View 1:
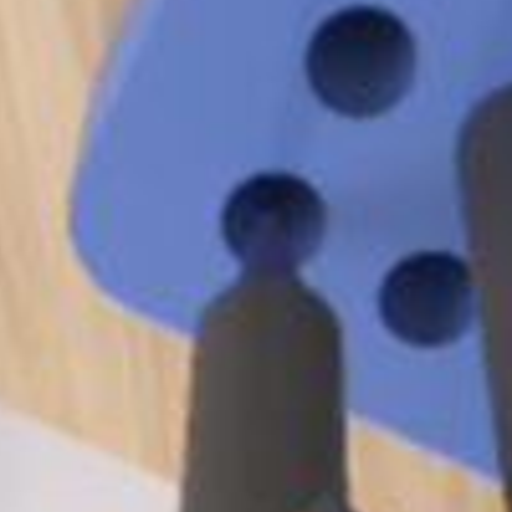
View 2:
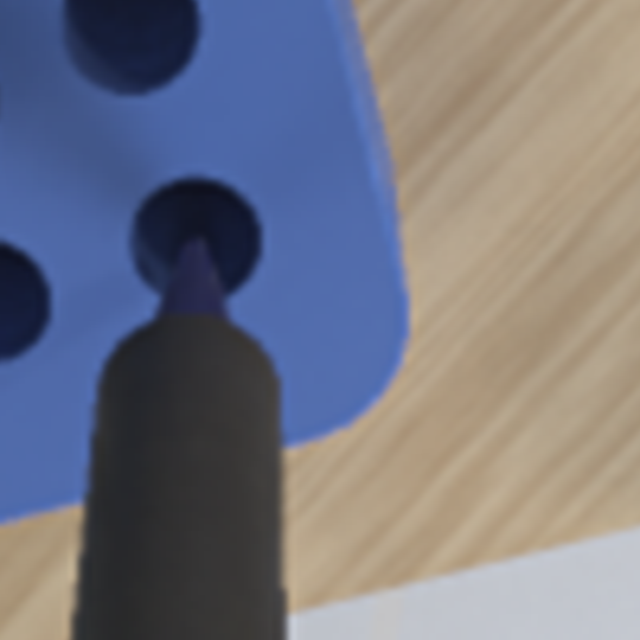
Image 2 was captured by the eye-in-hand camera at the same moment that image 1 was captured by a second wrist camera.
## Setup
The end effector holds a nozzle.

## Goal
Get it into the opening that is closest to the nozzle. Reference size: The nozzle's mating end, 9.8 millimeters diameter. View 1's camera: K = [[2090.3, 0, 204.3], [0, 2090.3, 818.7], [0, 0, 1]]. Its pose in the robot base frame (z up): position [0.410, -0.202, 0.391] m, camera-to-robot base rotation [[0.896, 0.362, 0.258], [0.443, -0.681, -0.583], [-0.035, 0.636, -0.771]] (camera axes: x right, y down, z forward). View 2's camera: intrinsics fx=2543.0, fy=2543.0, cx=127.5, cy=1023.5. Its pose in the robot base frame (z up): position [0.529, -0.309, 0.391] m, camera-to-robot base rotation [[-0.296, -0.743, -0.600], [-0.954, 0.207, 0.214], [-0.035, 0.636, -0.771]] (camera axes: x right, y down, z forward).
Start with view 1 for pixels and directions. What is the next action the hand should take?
It's lined up and straight, so push it straight in.
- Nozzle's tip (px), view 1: [270, 220]
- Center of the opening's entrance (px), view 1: [274, 223]
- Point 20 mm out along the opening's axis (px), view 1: [272, 311]
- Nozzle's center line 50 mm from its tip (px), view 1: [265, 467]
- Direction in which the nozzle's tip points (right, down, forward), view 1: [0.03, -0.63, 0.77]
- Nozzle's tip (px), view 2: [195, 250]
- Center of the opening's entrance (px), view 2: [195, 242]
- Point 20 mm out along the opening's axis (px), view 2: [192, 346]
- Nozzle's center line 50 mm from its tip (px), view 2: [182, 545]
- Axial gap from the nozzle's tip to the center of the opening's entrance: 0.2 mm
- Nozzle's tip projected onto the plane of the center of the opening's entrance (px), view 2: [195, 249]
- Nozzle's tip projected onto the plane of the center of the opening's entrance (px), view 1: [270, 219]
